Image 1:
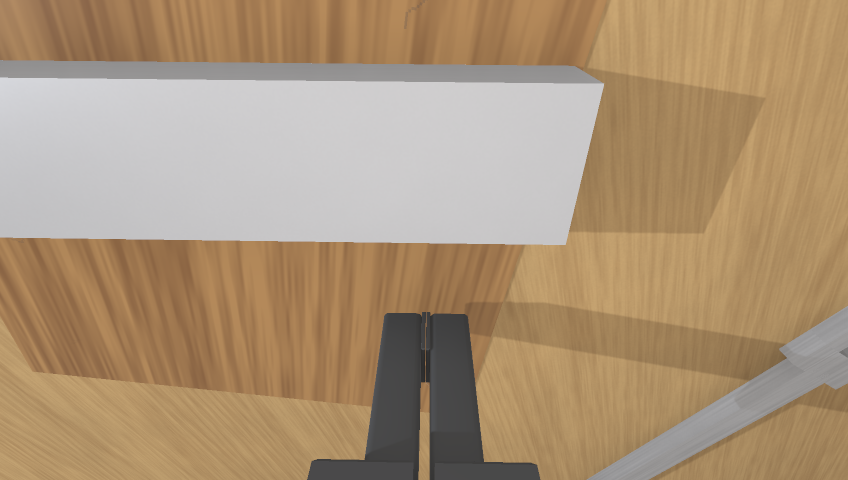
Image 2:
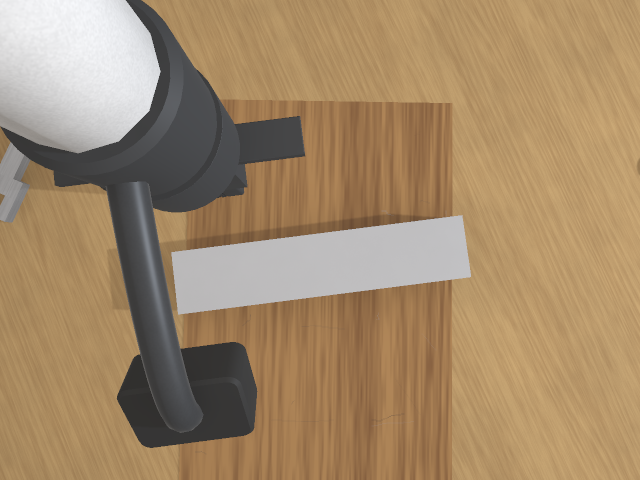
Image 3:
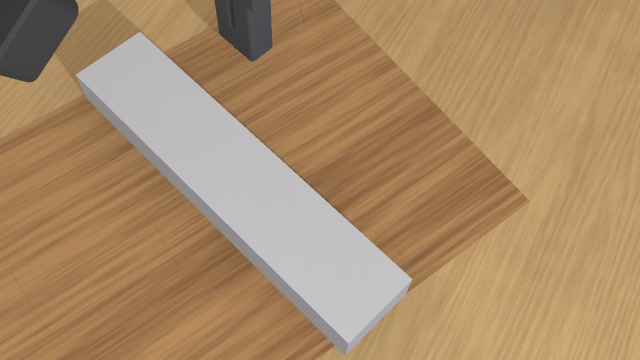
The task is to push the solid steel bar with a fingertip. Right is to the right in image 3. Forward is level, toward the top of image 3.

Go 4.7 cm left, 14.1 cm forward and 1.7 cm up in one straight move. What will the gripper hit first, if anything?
Nothing
